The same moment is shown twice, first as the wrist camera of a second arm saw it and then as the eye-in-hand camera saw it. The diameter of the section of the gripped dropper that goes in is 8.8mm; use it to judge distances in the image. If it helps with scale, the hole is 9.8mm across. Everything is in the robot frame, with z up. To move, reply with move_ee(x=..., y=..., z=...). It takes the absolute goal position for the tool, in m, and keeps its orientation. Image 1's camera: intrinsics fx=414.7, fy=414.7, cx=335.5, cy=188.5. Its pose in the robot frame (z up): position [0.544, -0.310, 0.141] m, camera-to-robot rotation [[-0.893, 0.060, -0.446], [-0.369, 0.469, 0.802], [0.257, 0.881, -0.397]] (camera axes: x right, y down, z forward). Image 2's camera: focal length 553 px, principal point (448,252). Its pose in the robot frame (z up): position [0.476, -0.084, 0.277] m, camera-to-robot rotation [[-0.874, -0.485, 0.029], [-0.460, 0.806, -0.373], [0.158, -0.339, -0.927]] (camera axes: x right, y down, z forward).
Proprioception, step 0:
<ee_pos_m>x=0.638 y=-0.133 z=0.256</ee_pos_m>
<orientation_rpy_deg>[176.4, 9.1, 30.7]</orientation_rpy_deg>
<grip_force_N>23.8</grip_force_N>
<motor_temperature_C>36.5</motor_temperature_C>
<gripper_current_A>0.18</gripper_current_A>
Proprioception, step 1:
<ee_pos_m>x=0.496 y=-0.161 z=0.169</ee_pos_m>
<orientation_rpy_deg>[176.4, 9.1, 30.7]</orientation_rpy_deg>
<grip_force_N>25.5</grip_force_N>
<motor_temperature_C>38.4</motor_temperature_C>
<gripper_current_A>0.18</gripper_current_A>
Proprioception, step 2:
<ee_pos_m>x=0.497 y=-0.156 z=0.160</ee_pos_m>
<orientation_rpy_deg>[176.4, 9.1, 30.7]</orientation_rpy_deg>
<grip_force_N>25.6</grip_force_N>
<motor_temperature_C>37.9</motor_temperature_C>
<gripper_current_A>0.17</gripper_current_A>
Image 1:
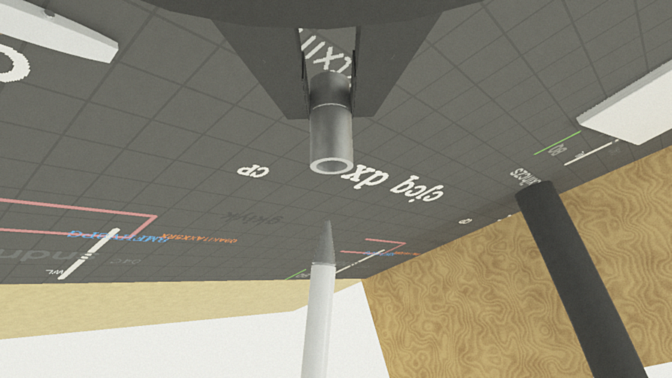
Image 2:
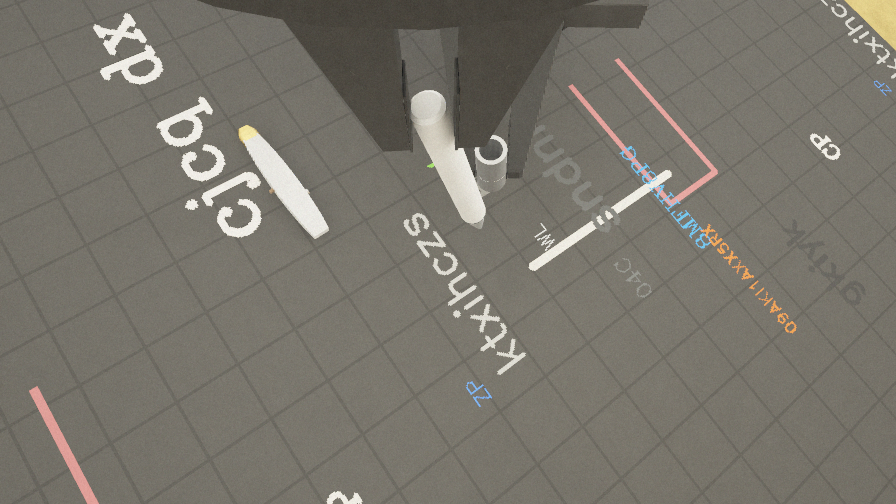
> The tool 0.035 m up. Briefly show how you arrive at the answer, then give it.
Now at x=0.497 y=-0.156 z=0.160
Move by x=0.000 y=0.000 z=0.035
x: 0.497 + 0.000 = 0.497
y: -0.156 + 0.000 = -0.156
z: 0.160 + 0.035 = 0.195
=> move_ee(x=0.497, y=-0.156, z=0.195)
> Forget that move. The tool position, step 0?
x=0.638 y=-0.133 z=0.256
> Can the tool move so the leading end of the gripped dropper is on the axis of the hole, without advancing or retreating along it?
move_ee(x=0.510, y=-0.190, z=0.164)
